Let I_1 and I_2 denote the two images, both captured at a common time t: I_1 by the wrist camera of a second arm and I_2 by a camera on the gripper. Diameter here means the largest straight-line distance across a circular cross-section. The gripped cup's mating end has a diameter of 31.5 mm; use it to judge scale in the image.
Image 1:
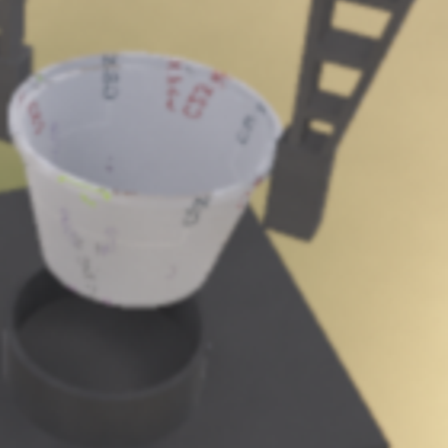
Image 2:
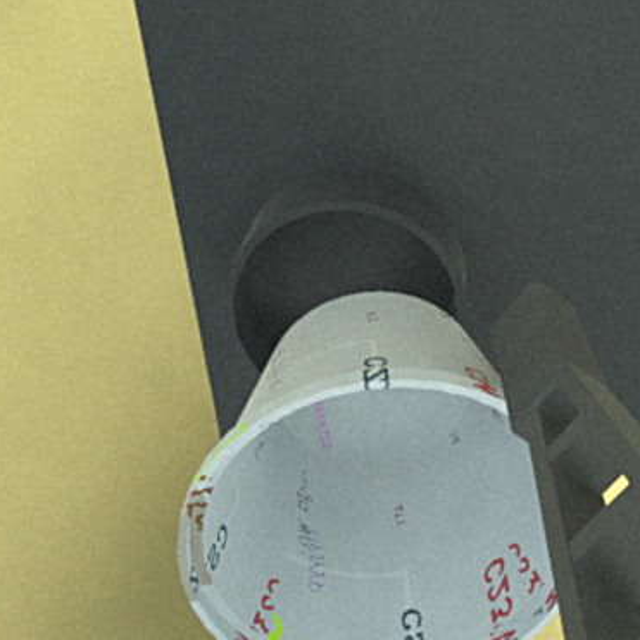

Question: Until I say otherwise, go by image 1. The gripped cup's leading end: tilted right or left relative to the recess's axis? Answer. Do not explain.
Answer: Left

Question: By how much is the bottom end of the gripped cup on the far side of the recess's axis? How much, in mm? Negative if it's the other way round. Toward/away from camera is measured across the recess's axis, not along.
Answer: +6.4

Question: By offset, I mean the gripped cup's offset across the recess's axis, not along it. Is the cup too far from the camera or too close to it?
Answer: Too far from the camera, by 6.4 mm.

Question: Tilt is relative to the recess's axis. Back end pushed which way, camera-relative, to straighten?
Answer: Toward the camera.

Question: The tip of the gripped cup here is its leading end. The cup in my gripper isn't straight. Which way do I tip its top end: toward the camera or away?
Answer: Toward the camera.

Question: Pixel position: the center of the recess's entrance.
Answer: (106, 319)

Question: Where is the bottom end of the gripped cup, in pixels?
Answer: (125, 252)

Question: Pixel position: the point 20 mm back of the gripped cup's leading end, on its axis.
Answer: (137, 167)

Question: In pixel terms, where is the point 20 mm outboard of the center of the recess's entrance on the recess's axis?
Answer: (112, 248)

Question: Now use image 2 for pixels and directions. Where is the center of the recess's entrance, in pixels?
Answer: (345, 314)

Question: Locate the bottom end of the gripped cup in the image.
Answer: (373, 382)

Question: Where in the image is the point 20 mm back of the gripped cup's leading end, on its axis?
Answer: (383, 483)

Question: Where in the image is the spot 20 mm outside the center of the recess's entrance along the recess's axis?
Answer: (331, 386)

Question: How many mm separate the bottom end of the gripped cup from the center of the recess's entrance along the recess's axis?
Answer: 12.6 mm

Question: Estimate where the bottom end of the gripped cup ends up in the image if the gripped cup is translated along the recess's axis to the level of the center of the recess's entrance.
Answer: (378, 337)

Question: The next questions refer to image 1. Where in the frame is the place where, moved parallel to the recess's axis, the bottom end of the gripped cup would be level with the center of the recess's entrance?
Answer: (121, 297)

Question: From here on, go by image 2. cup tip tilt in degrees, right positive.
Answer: -7.5
